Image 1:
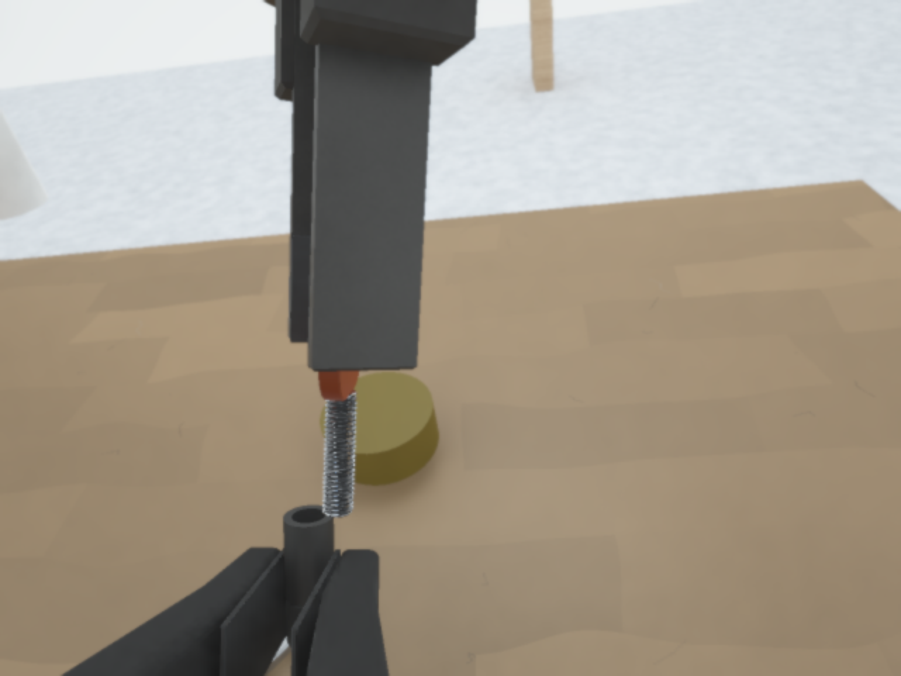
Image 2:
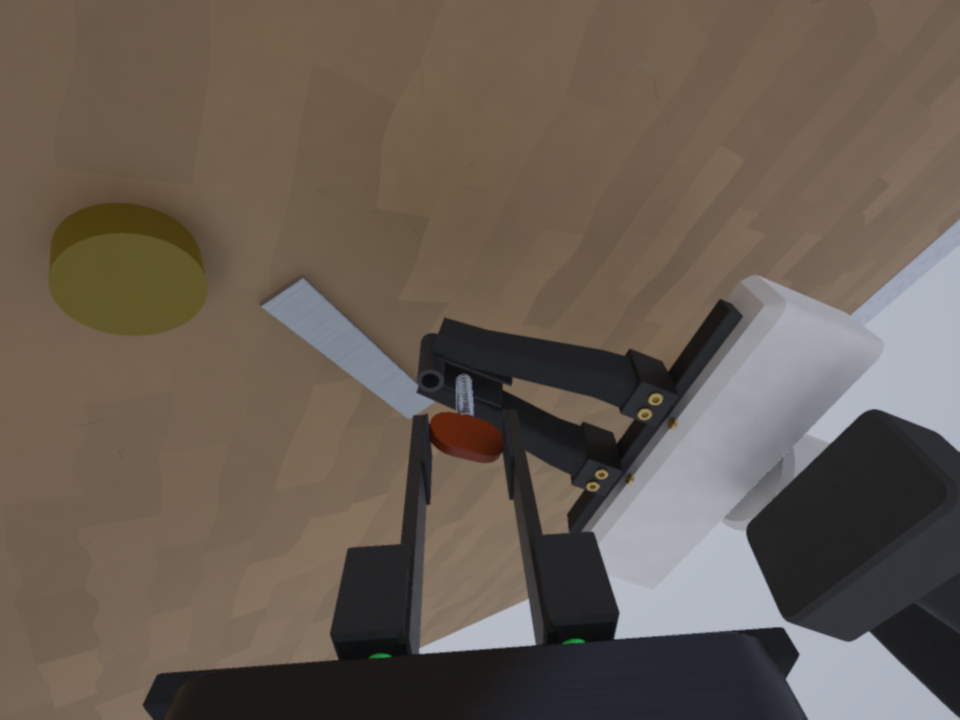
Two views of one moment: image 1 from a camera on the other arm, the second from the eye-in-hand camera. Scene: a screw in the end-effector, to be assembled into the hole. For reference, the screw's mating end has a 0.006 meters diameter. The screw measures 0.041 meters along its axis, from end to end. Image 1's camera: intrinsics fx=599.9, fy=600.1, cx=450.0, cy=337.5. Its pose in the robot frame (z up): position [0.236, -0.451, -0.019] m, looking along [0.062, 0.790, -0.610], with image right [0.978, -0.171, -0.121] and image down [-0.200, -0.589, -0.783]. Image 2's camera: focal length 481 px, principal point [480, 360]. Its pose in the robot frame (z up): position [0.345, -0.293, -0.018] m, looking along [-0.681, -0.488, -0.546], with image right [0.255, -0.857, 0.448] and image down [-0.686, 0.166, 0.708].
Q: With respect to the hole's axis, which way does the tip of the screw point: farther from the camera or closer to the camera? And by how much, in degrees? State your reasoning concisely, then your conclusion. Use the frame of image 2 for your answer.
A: If it were straight, the screw would be seen about 36° from end-on
It's seen about 33° from end-on
Its tail end leans 36 - 33 = 3° closer to the camera, so its tip points farther from the camera
Answer: 3 deg farther
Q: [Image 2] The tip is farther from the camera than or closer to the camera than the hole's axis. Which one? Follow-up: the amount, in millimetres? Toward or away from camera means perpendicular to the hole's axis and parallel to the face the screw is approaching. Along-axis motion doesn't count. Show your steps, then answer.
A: Image 2: tip at [463, 380], hole at [430, 381]
Image 1: tip at [337, 511], hole at [308, 515]
Let g be the gap along the axis, d the offset away from image 2's camera, and s the offset to the right in image 2
s ≈ 12.7 mm
In image 2 it looks -0.9 mm out along the axis: 0.59 g + 0.81 d - 0.05 s = -0.9
In image 1 it looks 0.3 mm out along the axis: 0.91 g - 0.03 d - 0.42 s = 0.3
Solving: g = 6.0 mm, d = -4.7 mm
Answer: 4.7 mm closer
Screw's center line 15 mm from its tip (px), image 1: [340, 437]
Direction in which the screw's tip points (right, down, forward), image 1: [-0.06, 0.99, 0.15]
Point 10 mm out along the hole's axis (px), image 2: [429, 396]
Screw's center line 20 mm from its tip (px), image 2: [465, 412]
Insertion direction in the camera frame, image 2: [-0.05, -0.55, 0.83]
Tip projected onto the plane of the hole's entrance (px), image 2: [463, 371]
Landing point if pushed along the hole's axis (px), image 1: [338, 540]
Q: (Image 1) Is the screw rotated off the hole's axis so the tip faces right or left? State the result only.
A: Left
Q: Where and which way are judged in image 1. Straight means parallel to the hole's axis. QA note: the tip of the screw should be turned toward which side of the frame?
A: Right
